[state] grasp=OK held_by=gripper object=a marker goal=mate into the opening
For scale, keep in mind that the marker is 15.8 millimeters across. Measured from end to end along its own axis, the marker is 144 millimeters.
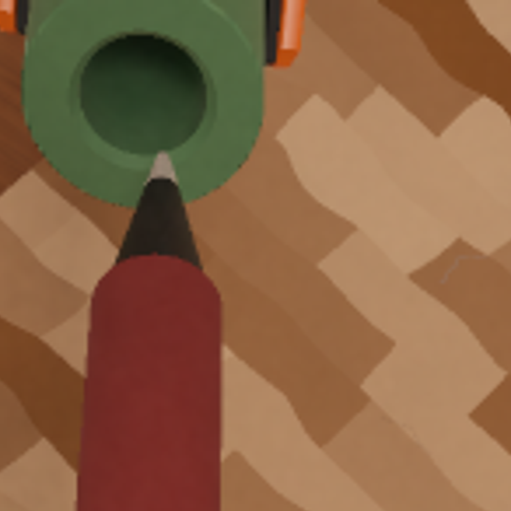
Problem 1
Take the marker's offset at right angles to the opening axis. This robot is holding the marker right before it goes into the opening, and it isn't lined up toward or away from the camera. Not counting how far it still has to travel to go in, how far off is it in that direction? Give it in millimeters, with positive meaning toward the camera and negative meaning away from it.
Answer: -3.7 mm

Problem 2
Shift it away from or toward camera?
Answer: Toward

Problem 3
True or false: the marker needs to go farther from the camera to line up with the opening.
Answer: False

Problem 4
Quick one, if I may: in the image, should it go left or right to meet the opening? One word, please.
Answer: left

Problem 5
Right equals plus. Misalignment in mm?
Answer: 3.0 mm

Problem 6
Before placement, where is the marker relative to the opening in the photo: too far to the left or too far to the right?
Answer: It's too far to the right.
